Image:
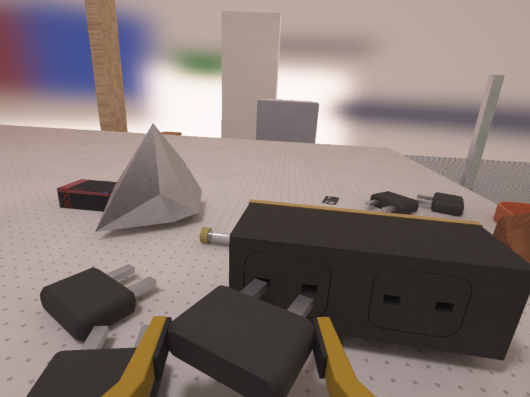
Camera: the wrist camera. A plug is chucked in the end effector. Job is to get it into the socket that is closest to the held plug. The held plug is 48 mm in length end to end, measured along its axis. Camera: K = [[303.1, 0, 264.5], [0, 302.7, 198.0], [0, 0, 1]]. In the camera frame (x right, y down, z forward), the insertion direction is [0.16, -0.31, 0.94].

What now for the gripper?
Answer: Swing the plug's tail end 20° right, pivoting on its leading end. Move the plug 0.8 mm right and 1.7 mm away from the camera. Then slide it straight in.
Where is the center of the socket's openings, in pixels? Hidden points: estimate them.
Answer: [285, 285]
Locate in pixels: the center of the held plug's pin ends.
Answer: [283, 291]
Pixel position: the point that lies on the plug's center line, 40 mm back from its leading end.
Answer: [230, 349]
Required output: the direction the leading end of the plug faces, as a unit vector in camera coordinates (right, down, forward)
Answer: [0.48, -0.22, 0.85]
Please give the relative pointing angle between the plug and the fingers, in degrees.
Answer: 32°
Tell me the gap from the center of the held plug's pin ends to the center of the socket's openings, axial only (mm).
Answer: 7.1 mm
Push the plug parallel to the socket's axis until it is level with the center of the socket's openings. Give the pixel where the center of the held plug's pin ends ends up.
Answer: [284, 282]
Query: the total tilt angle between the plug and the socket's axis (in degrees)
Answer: 20°
